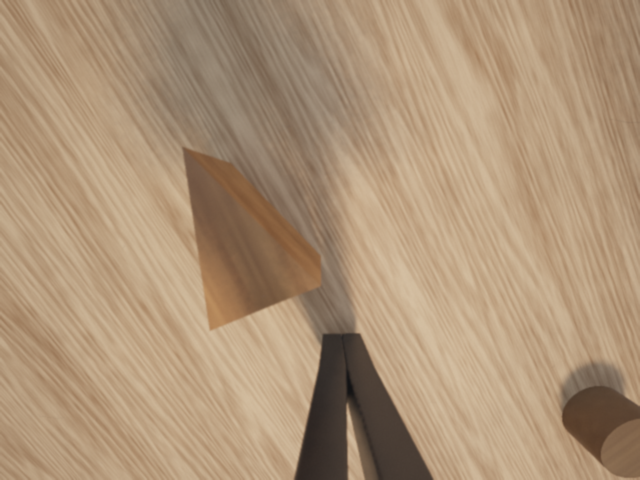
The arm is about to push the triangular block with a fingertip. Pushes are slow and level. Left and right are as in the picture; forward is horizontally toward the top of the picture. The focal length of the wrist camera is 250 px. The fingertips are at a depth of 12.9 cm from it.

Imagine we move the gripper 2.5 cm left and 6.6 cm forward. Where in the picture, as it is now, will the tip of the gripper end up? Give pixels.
[291, 221]

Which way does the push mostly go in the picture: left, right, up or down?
up

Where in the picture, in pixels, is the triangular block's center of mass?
[255, 245]

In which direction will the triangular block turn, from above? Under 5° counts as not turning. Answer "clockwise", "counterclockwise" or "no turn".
counterclockwise

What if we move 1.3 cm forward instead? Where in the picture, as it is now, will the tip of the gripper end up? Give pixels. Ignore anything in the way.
[342, 324]
